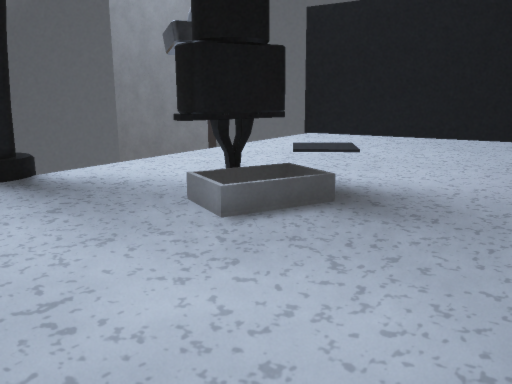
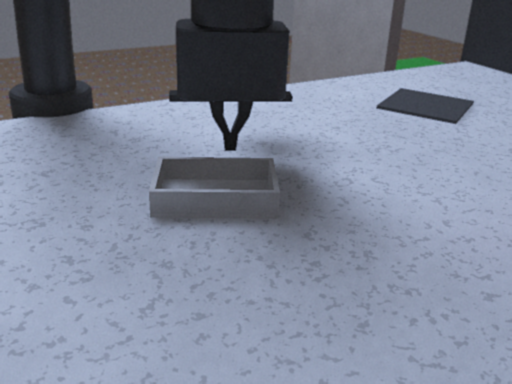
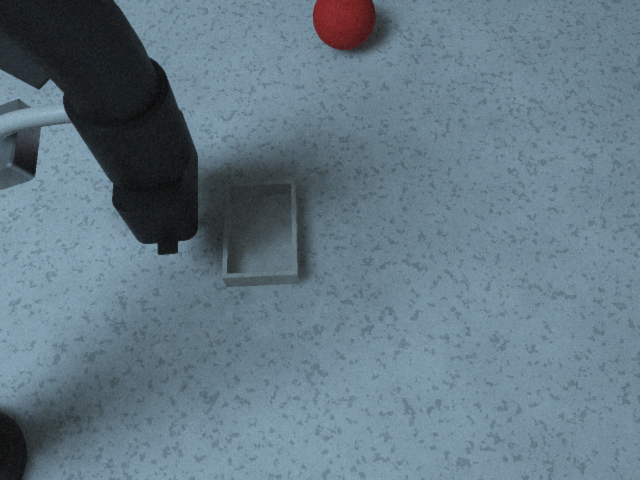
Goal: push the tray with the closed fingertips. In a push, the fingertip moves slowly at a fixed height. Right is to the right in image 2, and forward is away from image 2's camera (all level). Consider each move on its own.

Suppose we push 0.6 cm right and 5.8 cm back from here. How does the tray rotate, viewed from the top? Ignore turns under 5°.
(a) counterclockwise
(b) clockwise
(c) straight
b

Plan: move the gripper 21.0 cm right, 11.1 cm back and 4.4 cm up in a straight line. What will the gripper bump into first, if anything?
Nothing

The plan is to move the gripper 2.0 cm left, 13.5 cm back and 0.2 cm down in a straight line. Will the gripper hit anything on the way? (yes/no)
yes

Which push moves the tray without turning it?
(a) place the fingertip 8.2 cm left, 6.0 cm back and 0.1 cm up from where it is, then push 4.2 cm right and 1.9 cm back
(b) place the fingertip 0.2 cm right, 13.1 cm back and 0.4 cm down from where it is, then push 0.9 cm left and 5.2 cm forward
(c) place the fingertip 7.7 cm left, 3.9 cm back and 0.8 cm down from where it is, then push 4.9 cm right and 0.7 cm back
(b)

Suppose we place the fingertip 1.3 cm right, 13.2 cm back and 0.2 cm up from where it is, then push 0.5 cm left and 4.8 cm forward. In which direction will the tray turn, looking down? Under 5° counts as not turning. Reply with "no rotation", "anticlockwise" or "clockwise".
anticlockwise

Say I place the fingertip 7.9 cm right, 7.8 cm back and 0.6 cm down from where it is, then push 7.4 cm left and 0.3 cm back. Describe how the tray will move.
It slides, and turns clockwise by about 5° (seen from above).

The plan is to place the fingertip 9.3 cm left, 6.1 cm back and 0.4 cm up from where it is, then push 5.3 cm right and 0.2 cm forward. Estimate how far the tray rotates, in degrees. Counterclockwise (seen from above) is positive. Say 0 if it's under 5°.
-7

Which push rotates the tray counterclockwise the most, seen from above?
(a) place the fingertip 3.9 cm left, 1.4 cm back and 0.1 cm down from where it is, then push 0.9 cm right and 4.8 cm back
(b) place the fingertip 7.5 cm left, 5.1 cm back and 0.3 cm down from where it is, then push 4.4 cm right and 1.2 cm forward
(a)

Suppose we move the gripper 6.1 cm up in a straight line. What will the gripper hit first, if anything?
Nothing

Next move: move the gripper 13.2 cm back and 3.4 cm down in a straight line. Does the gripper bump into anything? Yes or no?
Yes

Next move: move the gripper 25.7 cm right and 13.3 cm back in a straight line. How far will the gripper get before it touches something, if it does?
About 25.0 cm
